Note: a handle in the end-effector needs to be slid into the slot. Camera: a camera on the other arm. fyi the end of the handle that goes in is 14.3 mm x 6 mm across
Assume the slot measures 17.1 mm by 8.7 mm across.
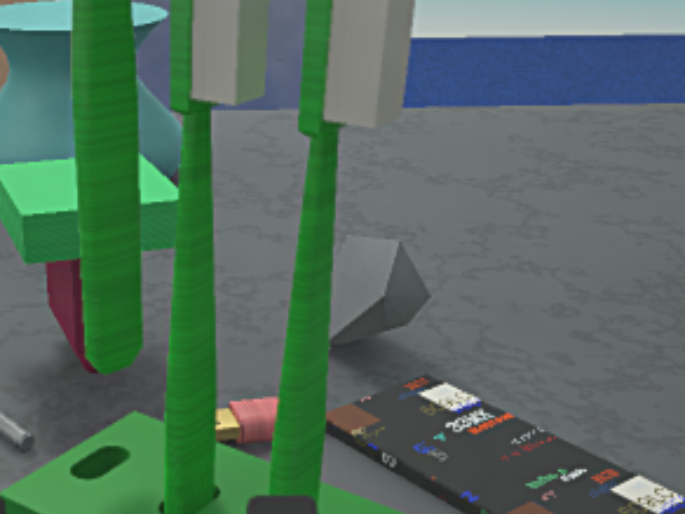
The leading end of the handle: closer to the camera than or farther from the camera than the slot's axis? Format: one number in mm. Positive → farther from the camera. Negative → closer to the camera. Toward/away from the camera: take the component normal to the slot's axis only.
-0.4

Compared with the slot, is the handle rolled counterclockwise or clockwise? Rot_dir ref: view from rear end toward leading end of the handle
clockwise

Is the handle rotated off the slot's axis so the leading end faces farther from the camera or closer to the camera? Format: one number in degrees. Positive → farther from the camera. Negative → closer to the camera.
-1

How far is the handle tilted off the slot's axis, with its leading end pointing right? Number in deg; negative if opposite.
1

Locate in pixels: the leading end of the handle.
[115, 367]

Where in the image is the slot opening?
[100, 462]

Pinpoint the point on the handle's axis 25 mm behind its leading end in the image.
[111, 258]

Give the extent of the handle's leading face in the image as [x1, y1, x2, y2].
[98, 360, 132, 373]

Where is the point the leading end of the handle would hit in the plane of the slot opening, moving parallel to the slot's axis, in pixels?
[117, 462]

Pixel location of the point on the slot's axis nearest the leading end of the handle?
[97, 366]

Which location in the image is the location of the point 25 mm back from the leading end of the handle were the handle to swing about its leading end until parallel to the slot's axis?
[112, 258]

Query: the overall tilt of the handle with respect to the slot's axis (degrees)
1
